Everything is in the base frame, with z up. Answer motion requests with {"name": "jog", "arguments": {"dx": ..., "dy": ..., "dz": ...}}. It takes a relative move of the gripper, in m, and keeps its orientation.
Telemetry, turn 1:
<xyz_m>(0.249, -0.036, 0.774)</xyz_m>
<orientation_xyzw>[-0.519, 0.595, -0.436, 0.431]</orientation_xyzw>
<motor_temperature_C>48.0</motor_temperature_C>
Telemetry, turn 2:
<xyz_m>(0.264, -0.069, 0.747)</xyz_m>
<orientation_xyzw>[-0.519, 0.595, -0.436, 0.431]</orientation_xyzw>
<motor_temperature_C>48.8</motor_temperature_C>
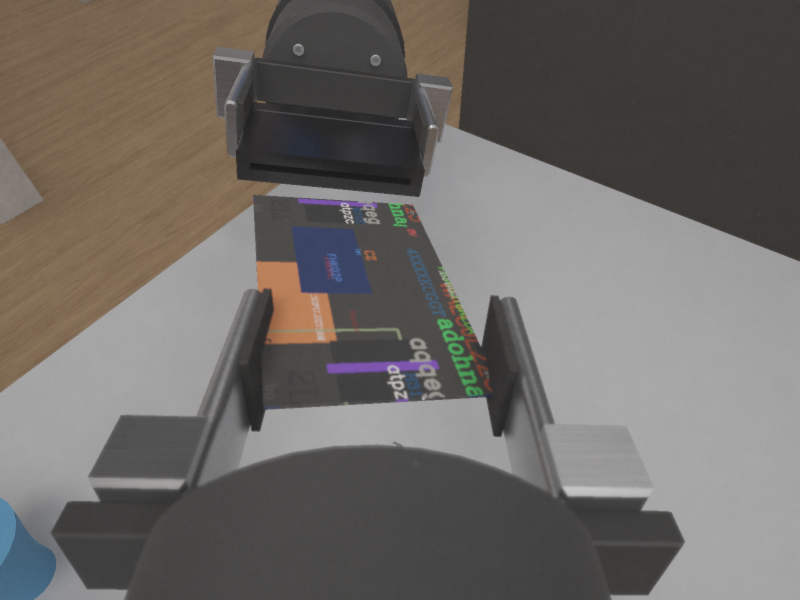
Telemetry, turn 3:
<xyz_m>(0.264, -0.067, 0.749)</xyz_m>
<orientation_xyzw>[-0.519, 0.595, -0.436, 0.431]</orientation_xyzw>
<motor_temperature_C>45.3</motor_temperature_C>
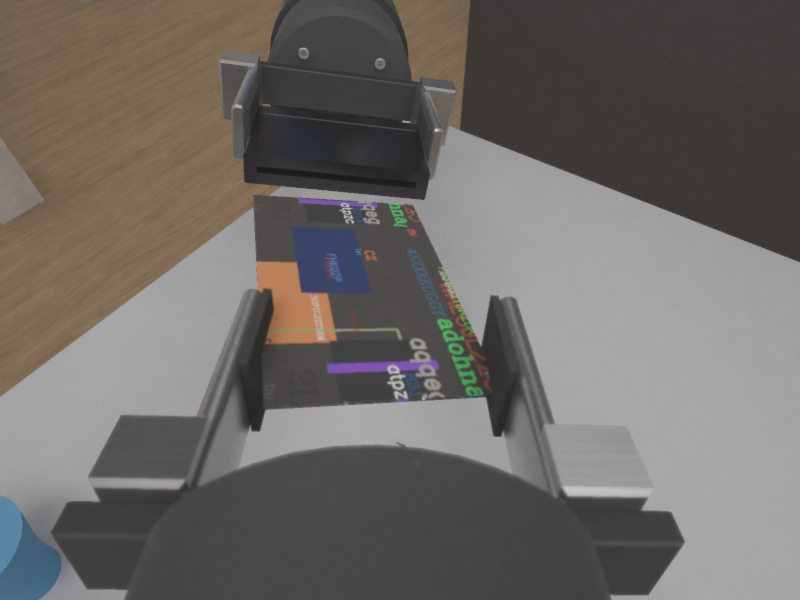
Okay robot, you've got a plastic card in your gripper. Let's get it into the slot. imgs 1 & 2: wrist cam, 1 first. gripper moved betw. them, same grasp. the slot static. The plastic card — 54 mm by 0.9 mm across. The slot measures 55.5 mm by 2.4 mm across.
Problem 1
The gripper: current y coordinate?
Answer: -0.067
